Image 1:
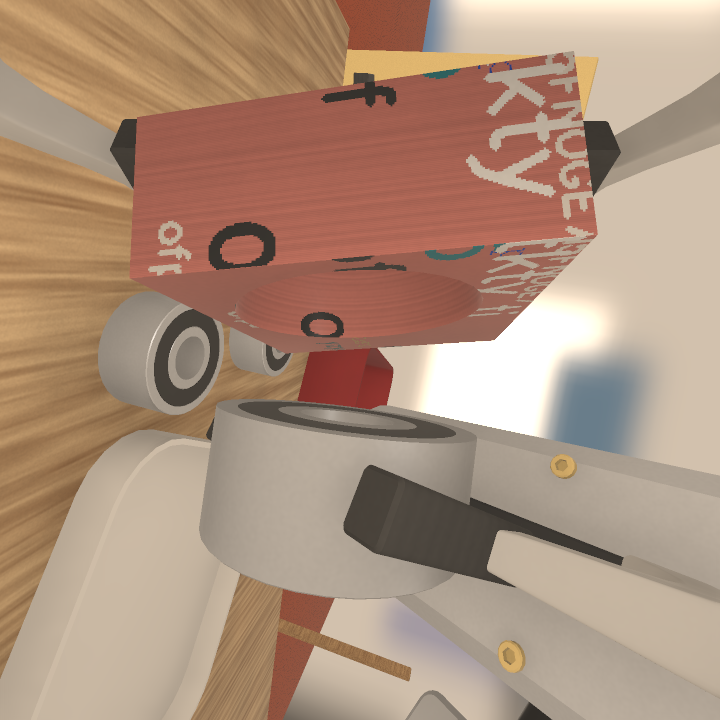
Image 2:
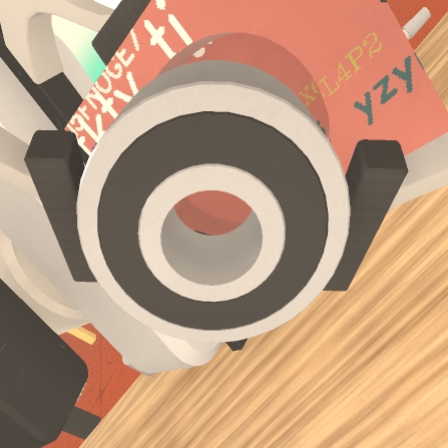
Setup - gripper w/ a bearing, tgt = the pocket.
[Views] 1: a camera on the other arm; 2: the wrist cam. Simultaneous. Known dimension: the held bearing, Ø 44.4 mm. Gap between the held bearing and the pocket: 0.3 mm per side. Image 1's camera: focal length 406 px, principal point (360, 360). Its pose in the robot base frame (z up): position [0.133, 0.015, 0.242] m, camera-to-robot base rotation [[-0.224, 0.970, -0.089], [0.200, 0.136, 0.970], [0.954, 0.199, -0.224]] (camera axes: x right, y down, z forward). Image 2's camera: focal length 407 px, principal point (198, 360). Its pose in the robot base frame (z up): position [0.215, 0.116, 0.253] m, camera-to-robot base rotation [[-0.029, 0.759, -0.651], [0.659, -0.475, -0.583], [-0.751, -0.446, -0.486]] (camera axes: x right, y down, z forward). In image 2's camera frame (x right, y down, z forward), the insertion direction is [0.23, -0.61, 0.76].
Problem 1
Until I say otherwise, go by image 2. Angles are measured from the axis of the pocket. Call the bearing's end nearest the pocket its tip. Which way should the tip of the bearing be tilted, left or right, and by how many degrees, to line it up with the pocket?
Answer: Right, 10.7 degrees
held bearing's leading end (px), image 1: (347, 416)
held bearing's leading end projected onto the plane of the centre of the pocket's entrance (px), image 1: (344, 311)
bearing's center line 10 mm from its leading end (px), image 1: (340, 473)
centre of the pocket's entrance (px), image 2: (229, 156)
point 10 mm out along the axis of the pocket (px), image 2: (221, 167)
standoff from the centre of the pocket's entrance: 19.2 mm
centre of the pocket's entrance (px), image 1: (359, 313)
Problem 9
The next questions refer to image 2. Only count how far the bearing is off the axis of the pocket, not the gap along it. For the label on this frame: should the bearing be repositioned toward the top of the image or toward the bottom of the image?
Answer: Top
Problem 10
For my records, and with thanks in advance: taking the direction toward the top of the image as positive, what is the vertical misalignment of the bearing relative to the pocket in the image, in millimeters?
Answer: -3.2 mm
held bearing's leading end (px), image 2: (213, 196)
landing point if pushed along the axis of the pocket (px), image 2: (229, 171)
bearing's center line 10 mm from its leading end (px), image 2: (212, 217)
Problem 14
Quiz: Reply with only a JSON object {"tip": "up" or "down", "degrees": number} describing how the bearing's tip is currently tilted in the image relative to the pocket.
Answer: {"tip": "up", "degrees": 3.9}
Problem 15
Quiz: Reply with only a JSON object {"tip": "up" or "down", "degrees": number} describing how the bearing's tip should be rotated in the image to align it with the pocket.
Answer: {"tip": "down", "degrees": 3.9}
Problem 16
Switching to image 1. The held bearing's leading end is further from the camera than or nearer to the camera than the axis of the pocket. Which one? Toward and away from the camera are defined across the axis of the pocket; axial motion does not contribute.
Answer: nearer
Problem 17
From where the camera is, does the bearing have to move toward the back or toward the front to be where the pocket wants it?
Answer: back
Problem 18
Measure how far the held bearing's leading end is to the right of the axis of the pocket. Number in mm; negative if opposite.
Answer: -2.7
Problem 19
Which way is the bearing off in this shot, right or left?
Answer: It's off to the left.
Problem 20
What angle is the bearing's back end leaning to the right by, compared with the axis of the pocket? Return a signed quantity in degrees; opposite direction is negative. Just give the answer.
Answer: -9.4
